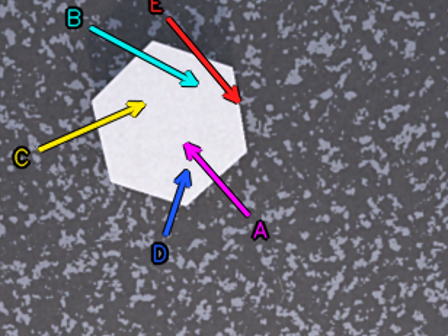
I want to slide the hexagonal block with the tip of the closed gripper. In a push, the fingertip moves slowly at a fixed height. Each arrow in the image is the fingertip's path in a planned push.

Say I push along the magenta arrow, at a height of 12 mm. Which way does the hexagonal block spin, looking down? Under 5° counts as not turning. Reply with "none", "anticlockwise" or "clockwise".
none
